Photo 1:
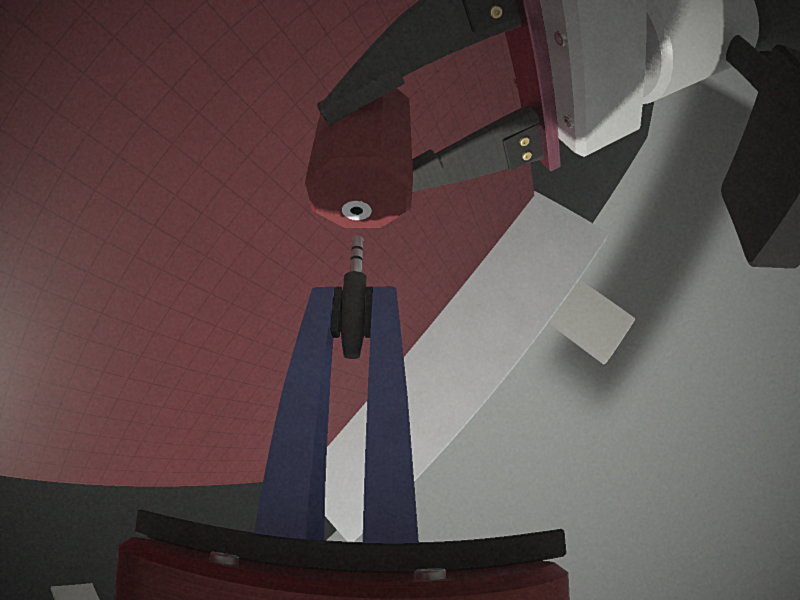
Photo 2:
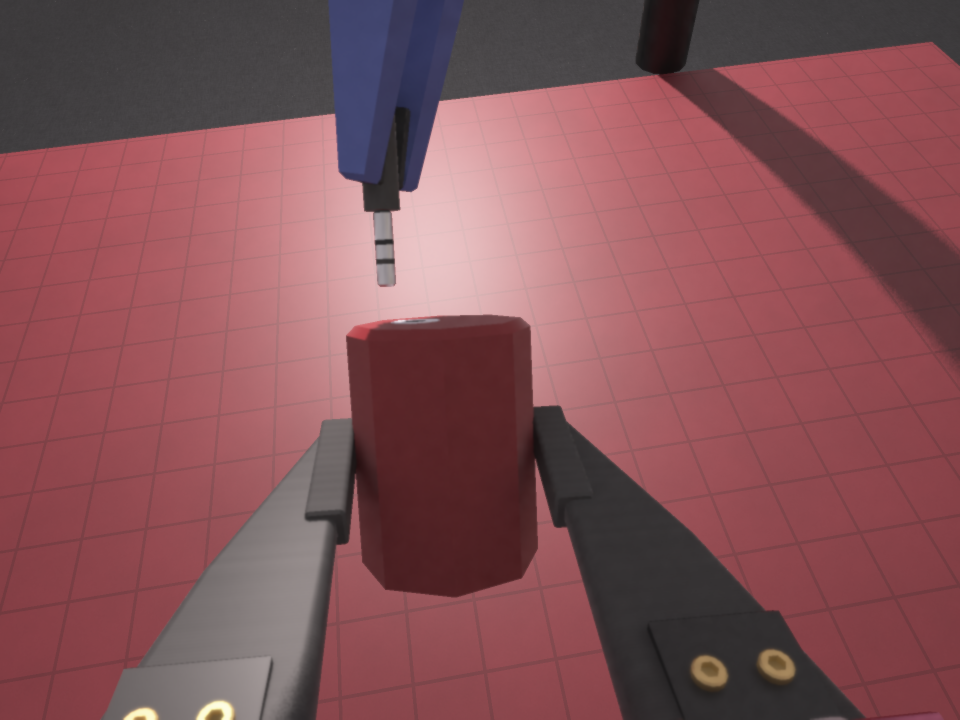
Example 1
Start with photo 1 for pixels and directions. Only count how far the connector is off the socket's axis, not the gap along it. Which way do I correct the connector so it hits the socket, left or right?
left
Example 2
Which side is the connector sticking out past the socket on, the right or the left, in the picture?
right
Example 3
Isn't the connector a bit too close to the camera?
No
